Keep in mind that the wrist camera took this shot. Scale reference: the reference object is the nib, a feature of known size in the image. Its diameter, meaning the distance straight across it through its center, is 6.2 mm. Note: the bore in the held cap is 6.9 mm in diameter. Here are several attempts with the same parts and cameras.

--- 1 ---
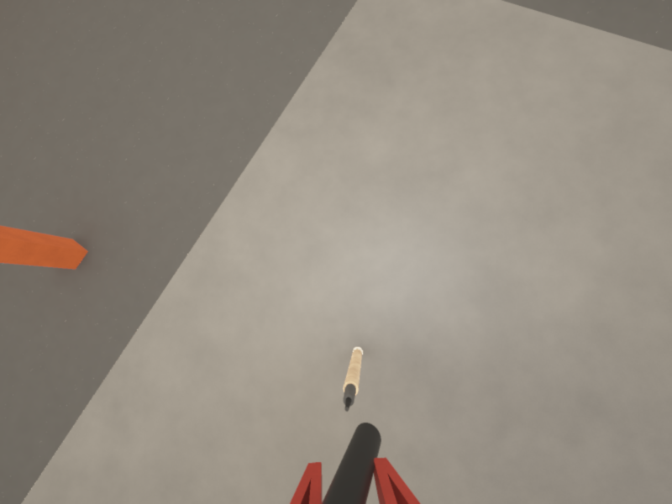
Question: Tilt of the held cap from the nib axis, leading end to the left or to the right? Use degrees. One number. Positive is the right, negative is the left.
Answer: 11
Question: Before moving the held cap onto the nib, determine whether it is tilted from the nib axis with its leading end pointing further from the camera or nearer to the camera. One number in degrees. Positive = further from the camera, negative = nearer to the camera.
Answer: -2
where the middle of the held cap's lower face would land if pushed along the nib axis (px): [368, 402]

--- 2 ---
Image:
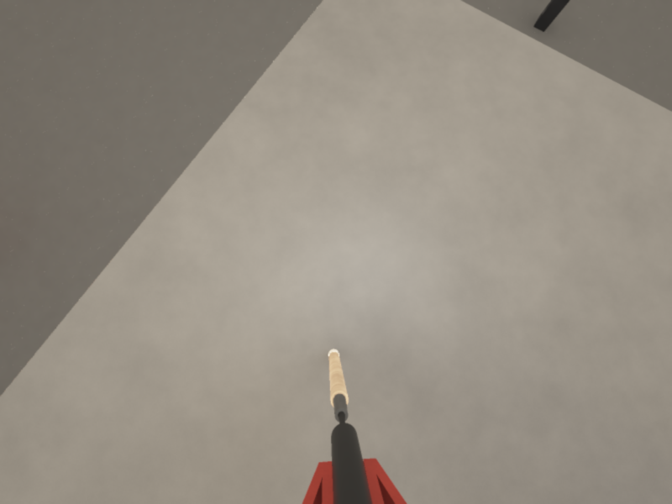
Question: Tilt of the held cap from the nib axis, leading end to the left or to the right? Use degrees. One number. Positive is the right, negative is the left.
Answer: 0
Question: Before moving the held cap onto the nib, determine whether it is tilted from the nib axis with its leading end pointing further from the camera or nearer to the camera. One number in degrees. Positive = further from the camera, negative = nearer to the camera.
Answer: 0
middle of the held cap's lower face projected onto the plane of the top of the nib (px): [343, 427]

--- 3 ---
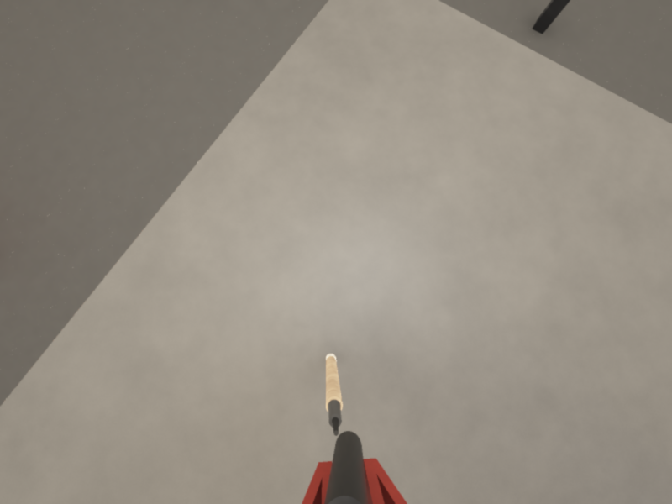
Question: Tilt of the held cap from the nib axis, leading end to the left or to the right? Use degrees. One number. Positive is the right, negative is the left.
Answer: 4
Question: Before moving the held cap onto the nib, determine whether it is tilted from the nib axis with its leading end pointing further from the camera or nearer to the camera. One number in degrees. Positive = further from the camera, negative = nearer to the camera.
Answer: 14
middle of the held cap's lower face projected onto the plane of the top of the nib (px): [345, 428]

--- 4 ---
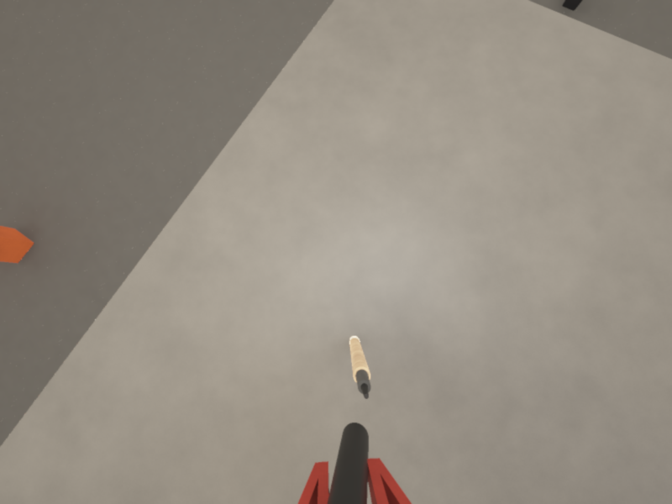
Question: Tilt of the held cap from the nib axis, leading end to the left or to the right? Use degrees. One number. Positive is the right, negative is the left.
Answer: 7
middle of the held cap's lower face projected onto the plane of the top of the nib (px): [354, 425]

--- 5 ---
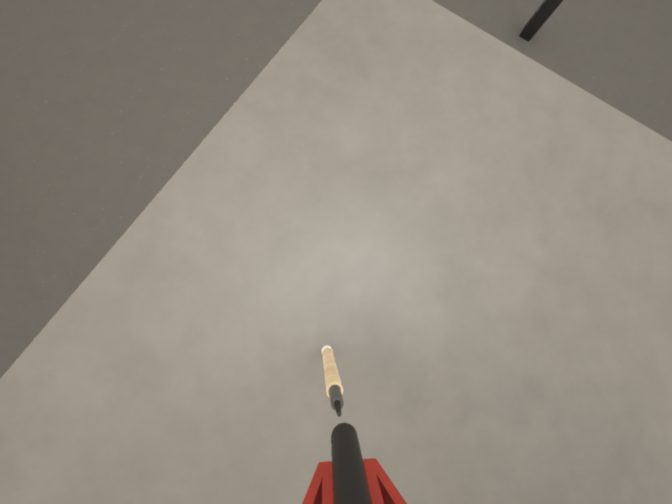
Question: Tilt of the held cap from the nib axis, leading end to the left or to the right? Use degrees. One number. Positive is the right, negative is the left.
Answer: 2
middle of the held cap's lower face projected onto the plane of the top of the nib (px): [340, 419]

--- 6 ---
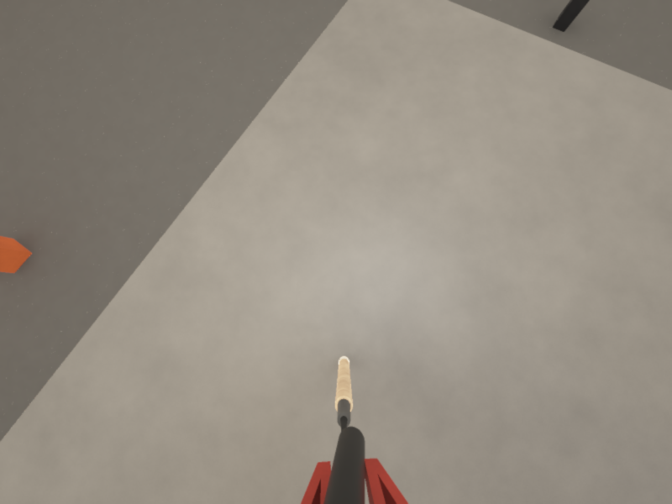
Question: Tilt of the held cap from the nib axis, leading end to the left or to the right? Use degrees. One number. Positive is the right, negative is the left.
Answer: 5
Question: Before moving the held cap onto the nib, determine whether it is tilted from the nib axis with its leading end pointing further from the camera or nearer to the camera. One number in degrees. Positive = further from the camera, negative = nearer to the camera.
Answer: 4
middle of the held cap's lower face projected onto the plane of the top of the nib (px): [351, 432]

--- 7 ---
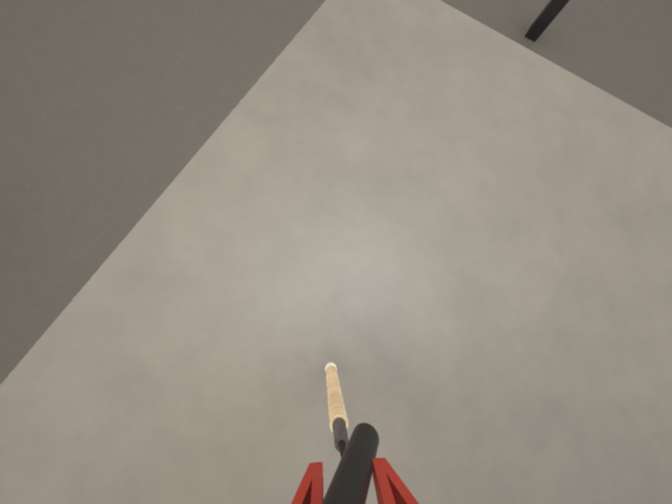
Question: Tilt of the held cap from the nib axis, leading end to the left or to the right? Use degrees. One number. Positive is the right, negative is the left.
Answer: 20
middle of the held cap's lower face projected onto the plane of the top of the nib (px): [364, 433]

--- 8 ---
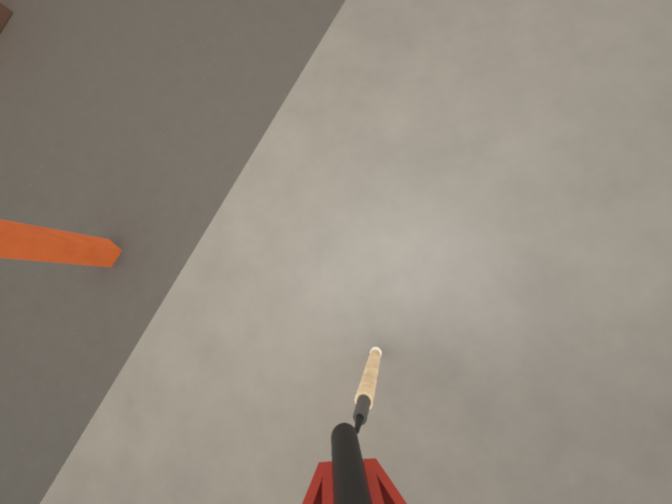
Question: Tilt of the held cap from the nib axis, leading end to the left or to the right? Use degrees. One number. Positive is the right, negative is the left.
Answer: -14
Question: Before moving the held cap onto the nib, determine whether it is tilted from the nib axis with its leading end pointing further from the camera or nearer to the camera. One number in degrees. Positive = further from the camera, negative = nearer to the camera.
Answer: 6
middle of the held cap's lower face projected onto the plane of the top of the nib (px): [345, 431]
